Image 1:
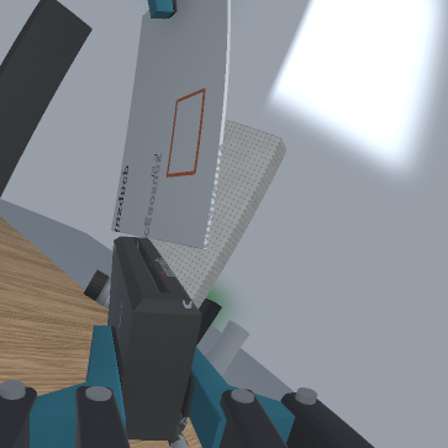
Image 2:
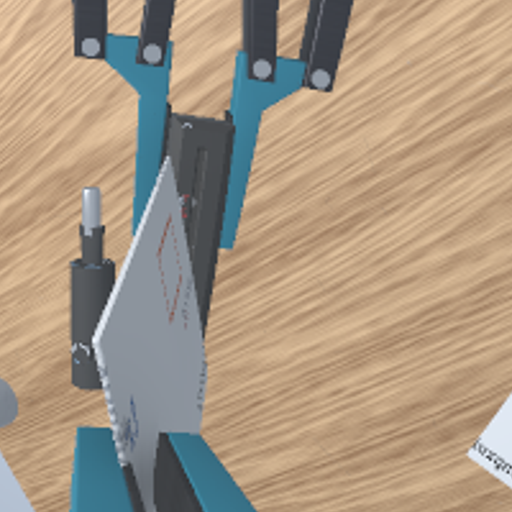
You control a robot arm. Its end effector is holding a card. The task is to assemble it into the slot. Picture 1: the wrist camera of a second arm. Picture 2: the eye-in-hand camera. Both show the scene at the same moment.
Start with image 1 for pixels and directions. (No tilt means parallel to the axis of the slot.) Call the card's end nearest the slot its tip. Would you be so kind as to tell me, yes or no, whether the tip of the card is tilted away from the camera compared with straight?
No
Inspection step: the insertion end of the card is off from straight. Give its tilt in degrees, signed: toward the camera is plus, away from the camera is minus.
11°
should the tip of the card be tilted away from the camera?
yes
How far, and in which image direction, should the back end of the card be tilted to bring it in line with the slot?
5° to the left
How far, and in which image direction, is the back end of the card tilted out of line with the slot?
5° to the right
